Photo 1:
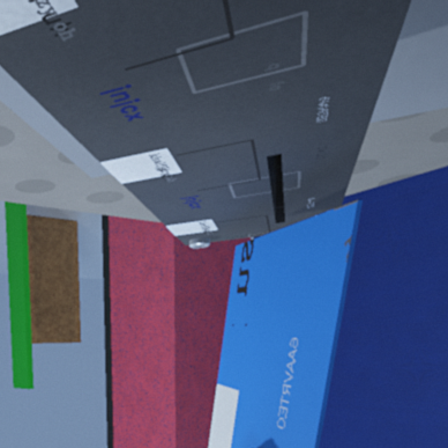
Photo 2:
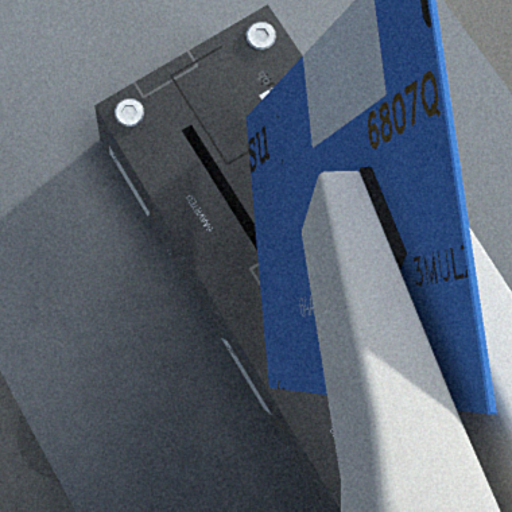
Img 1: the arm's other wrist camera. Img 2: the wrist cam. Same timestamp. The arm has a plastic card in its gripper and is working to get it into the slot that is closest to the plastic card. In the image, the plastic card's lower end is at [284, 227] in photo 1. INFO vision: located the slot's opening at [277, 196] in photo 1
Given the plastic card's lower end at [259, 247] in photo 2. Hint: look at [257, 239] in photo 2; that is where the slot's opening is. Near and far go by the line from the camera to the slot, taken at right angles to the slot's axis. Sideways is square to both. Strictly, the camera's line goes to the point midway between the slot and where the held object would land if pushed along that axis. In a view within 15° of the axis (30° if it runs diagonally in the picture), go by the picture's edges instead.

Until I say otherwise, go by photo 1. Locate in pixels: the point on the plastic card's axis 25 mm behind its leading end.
[268, 335]
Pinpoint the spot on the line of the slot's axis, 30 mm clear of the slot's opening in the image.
[275, 325]
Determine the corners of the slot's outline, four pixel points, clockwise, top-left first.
[266, 156], [281, 153], [285, 222], [275, 223]
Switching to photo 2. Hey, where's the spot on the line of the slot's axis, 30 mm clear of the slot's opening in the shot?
[281, 230]
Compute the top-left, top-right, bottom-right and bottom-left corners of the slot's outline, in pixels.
[181, 130], [191, 124], [338, 357], [327, 363]
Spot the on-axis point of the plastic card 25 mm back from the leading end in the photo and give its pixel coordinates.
[295, 230]
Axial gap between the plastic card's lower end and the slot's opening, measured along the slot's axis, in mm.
7.6 mm
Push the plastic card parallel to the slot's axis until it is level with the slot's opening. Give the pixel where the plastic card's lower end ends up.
[253, 249]
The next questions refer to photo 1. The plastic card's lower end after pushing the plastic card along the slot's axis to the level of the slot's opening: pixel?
[285, 193]
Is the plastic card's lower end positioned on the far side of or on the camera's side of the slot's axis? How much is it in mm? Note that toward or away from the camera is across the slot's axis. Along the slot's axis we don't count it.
1.3 mm to the camera's side
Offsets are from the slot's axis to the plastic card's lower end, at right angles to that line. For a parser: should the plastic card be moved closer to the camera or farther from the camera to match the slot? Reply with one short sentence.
It should be moved farther from the camera.
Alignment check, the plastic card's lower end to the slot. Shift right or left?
left
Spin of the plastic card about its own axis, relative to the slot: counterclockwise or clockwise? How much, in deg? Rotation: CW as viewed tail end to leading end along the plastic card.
29° clockwise
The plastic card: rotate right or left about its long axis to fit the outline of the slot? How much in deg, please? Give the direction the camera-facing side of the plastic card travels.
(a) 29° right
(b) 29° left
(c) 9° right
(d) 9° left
b
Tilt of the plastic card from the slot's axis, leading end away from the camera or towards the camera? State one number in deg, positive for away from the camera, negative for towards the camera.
-1
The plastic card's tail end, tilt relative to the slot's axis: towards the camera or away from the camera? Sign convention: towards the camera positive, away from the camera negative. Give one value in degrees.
-1
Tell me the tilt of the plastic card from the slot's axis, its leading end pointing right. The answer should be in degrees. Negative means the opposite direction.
7
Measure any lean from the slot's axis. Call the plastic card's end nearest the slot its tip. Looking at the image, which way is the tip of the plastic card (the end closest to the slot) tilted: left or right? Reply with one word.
right
